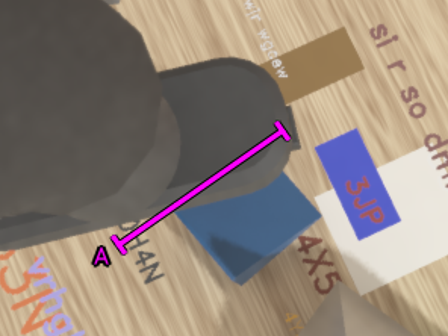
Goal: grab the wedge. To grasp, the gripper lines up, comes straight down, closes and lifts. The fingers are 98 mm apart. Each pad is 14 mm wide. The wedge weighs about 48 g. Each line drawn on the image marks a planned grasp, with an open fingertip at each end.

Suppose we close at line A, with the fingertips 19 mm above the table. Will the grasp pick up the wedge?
No
